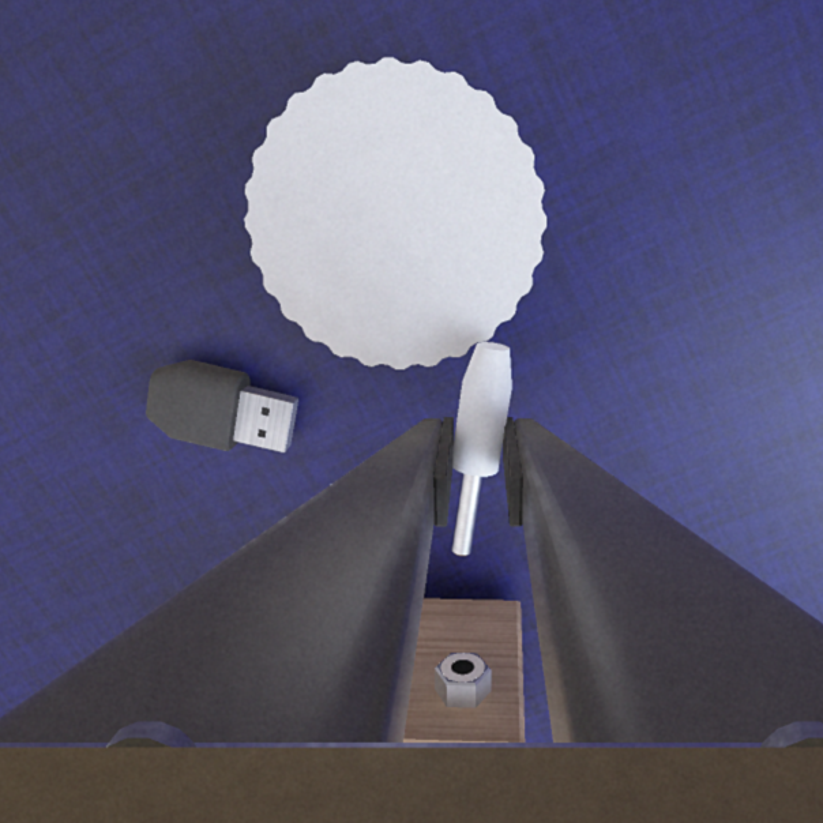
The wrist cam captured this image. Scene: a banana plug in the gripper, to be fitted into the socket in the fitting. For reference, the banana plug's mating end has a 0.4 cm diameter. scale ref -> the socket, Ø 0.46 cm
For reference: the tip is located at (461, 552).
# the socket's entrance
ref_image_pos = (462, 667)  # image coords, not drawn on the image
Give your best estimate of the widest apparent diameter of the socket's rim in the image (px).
24 px
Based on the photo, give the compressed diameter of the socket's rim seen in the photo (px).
16 px
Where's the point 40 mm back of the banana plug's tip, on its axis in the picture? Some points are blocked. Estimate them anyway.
(492, 352)
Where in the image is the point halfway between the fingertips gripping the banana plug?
(478, 436)
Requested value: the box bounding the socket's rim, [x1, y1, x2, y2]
[450, 659, 474, 675]
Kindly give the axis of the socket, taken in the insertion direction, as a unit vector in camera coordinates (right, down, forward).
[0.00, 0.96, 0.27]
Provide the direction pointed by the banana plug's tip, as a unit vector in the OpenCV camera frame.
[-0.15, 0.95, 0.26]
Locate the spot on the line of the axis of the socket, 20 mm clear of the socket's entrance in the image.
(461, 574)
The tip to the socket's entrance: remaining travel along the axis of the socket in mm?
21.1 mm
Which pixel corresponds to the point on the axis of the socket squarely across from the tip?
(461, 569)
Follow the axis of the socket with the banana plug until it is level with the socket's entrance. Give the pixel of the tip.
(461, 646)
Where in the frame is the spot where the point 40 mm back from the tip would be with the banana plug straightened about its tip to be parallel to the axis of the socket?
(459, 350)
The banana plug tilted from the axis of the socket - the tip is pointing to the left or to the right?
Left
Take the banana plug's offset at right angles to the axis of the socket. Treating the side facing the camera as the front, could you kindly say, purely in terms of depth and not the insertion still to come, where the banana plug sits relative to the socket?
Behind it
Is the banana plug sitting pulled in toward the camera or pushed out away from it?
Pushed out away from the camera, 6.2 mm.
